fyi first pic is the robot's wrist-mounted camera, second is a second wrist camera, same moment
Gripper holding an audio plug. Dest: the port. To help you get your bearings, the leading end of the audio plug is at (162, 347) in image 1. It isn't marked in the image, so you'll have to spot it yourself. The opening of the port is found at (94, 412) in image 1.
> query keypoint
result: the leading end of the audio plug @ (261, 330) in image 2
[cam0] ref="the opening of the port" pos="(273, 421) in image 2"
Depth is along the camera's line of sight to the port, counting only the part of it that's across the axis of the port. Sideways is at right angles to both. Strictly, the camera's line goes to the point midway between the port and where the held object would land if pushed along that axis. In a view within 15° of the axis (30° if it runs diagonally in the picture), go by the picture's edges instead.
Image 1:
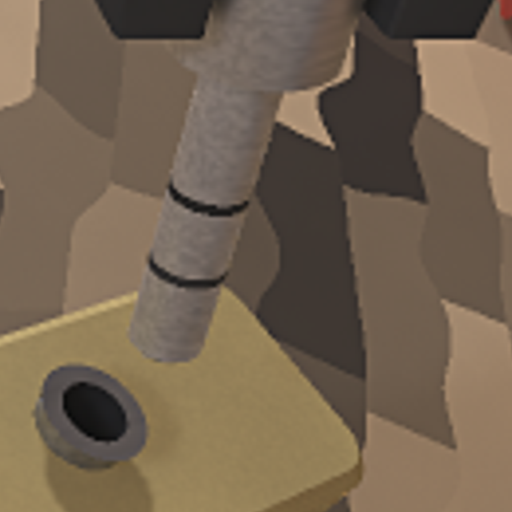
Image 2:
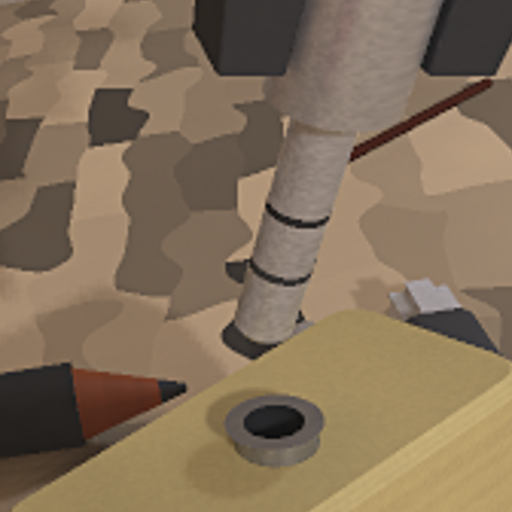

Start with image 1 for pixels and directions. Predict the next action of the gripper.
Tilt the audio plug's rear end 20° to the right, pivoting on its bottom. Shift the audio plug 0.8 mm away from the viewer. Then guide it straight in.
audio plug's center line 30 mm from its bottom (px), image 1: (251, 48)
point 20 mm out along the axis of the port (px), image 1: (213, 284)
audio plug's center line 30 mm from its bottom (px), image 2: (332, 96)
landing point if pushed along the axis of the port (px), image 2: (272, 417)
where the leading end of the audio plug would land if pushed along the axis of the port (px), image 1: (94, 419)
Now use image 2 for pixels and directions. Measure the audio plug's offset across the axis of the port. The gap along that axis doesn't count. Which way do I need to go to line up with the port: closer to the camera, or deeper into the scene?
Closer to the camera.
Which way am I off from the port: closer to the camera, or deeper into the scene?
Deeper into the scene.
